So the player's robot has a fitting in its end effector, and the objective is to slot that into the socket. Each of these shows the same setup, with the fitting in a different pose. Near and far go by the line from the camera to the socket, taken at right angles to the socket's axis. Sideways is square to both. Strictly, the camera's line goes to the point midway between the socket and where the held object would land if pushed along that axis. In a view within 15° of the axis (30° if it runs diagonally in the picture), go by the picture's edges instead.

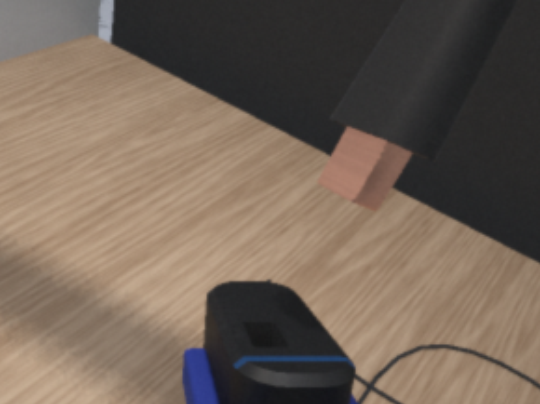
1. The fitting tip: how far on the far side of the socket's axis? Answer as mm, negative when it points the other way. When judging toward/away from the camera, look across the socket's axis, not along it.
+3.4
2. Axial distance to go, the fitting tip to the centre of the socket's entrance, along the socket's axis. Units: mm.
21.7 mm

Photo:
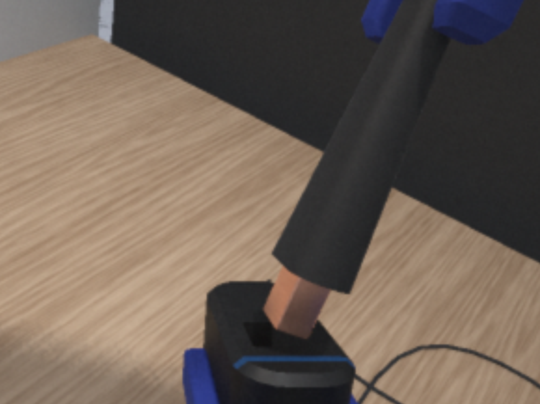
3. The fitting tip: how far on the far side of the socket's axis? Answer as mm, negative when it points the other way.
-2.1
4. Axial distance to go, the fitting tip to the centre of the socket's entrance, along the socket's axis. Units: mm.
3.1 mm
